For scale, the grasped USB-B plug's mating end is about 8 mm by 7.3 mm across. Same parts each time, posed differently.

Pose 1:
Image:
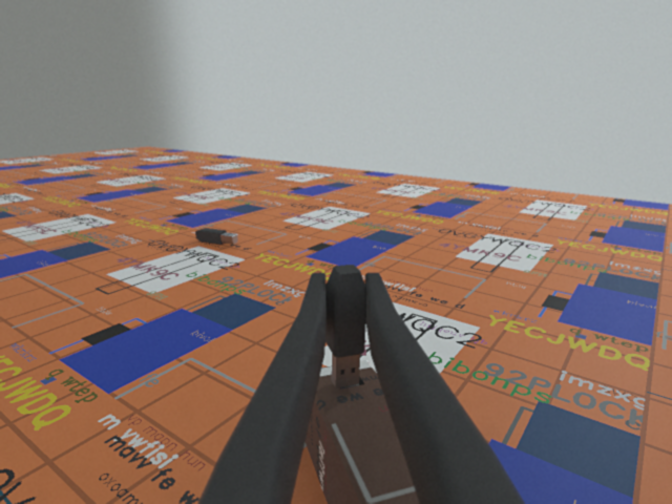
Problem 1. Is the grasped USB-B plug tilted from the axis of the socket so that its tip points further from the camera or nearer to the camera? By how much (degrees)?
0 degrees
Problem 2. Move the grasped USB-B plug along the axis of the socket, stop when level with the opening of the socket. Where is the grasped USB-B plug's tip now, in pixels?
(343,385)

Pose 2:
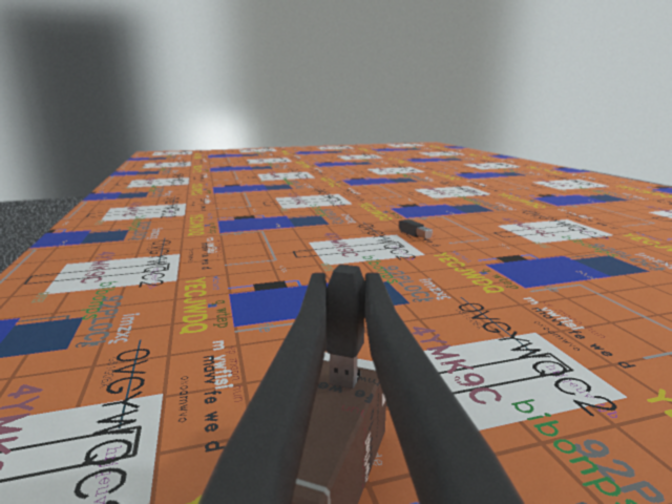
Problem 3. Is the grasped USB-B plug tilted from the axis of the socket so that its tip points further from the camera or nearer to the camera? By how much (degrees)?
1 degree nearer
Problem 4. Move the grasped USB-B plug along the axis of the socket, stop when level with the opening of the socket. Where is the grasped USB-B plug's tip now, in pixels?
(344,381)

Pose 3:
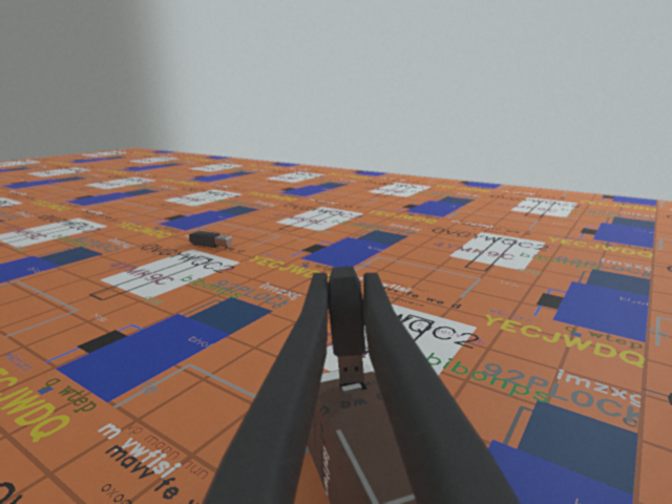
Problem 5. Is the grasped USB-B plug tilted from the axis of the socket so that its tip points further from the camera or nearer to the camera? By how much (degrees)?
5 degrees further
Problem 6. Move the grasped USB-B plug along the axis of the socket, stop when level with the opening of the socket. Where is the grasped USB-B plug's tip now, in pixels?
(351,385)

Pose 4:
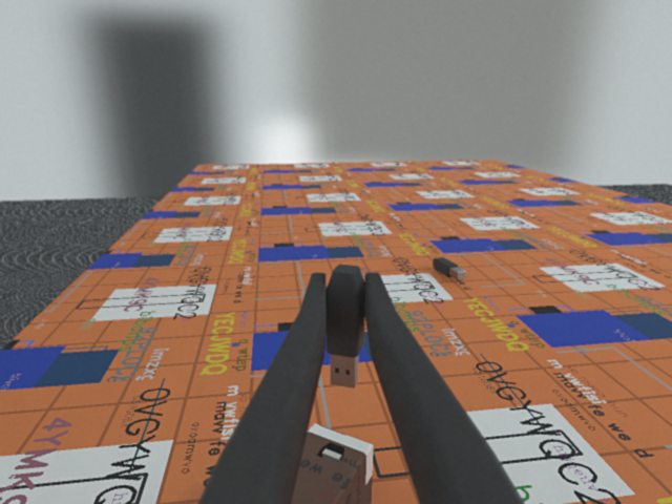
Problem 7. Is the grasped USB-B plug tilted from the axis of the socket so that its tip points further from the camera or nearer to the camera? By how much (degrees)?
1 degree nearer
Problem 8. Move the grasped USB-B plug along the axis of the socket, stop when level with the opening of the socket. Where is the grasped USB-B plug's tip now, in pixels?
(344,452)

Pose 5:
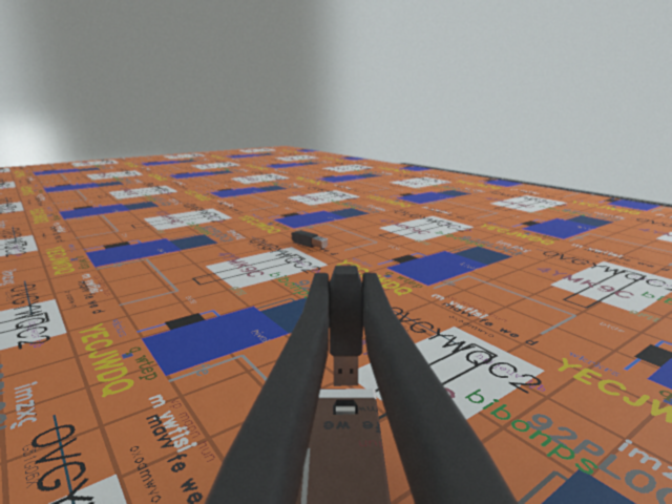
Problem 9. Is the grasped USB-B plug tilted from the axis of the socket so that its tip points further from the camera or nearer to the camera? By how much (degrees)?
0 degrees
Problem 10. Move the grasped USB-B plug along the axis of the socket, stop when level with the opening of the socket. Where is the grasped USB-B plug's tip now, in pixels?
(345,406)

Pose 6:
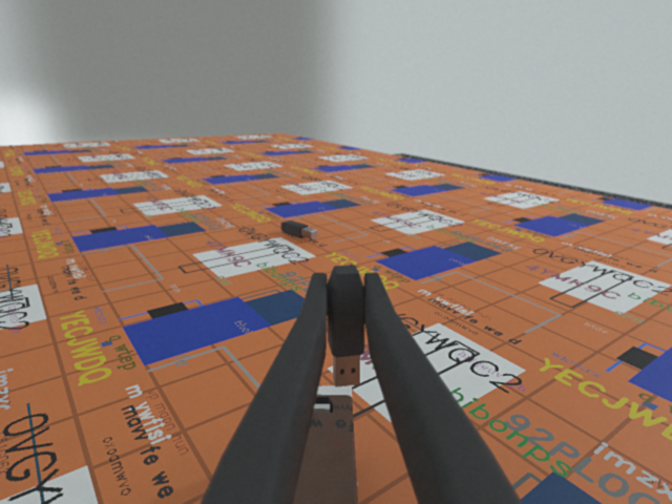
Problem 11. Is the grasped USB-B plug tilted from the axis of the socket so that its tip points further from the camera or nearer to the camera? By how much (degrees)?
1 degree nearer
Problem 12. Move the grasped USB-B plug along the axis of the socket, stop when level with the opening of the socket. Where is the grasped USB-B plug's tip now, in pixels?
(344,402)

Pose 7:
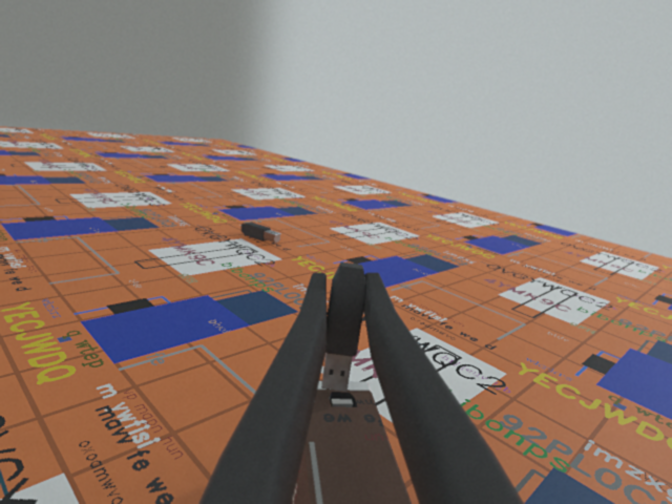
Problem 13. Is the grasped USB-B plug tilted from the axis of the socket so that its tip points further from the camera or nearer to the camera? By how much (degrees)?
9 degrees nearer
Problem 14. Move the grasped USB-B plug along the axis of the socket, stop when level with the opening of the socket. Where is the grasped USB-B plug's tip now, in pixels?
(332,393)

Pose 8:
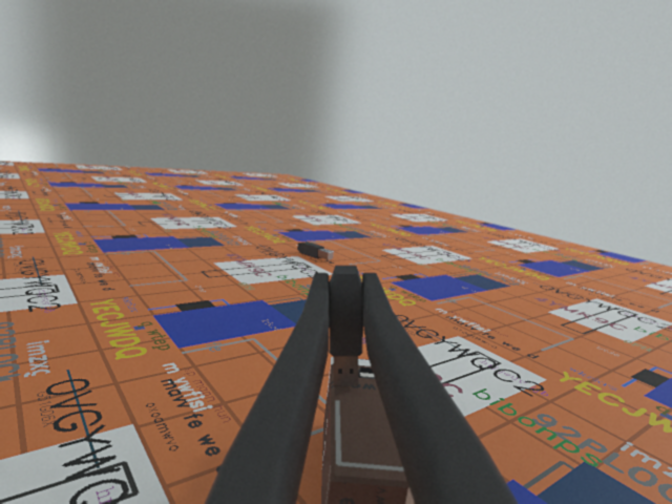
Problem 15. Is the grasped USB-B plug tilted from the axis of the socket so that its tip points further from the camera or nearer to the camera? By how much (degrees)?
6 degrees further
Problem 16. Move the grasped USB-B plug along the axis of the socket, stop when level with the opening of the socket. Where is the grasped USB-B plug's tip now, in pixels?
(345,383)
